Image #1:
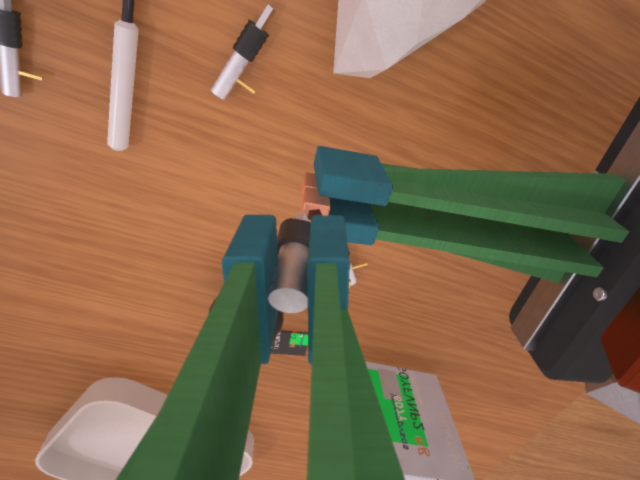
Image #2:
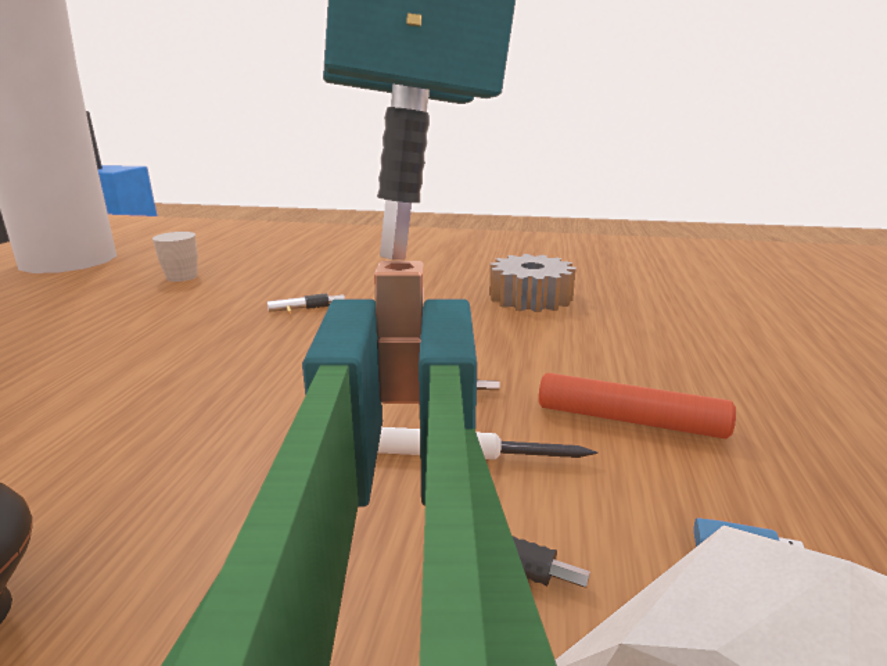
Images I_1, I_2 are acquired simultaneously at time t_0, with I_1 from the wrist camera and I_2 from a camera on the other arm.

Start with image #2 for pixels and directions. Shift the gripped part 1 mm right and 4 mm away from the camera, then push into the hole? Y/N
No. That move goes the wrong way. Tilt the gripped part's back end 8° left and 3° toward the camera, pivoting on its tip. Shift the gripped part 1 mm right and 4 mm toward the camera. Then guide it straight in.
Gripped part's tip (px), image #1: (300, 218)
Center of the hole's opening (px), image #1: (315, 215)
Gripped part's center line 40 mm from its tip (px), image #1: (290, 286)
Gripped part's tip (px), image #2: (392, 257)
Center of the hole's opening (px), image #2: (399, 266)
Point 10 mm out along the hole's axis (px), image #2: (397, 205)
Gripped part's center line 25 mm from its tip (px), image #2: (409, 103)
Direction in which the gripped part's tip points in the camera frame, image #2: [-0.13, 0.95, 0.29]
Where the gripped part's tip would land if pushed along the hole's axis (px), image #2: (392, 260)
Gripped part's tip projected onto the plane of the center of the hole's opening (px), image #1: (300, 217)

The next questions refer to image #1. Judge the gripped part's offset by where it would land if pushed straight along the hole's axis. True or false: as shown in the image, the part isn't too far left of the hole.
False

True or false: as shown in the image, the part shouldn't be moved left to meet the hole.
True

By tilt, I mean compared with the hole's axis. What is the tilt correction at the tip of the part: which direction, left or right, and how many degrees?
Left, 2°

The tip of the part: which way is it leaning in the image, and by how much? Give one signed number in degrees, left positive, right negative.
-2°
